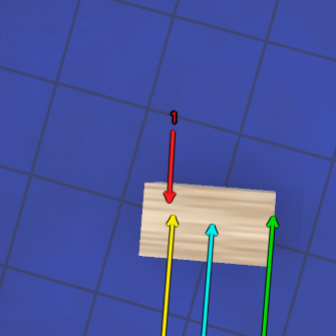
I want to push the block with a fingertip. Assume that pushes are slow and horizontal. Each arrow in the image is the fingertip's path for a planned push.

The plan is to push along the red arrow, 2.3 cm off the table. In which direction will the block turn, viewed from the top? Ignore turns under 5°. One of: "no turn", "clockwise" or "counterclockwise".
counterclockwise
